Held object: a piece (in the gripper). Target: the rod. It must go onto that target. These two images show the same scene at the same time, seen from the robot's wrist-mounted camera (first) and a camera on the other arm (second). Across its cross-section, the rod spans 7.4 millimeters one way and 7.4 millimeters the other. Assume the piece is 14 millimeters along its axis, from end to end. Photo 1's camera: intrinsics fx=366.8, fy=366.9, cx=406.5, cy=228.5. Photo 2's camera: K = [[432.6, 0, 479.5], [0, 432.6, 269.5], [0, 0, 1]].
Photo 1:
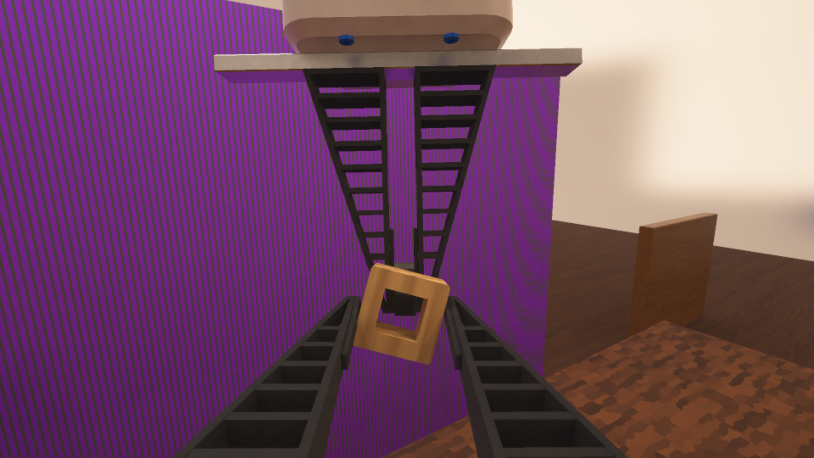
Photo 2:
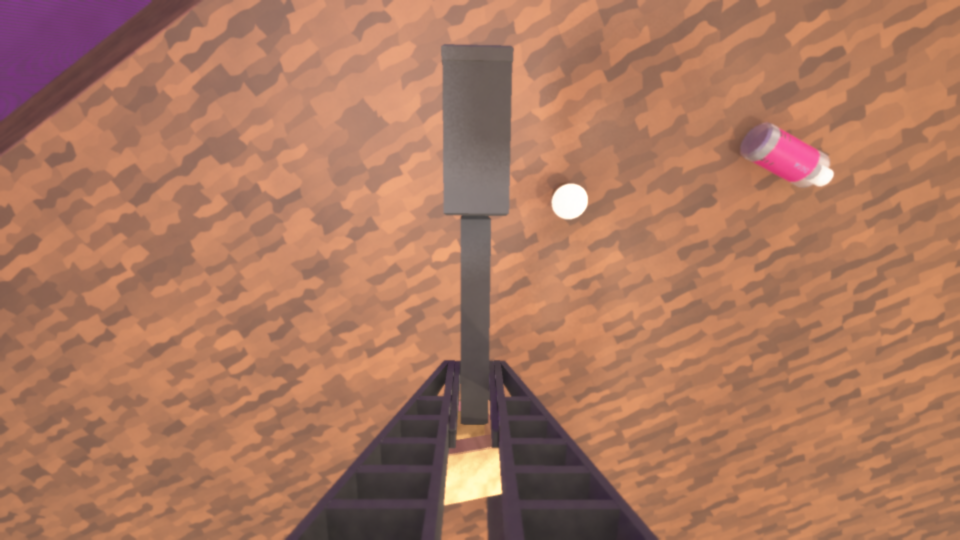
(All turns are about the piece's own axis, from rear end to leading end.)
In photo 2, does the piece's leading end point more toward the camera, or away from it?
toward
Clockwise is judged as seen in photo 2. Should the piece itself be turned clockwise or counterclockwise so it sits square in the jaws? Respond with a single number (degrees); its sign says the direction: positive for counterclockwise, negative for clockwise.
-14
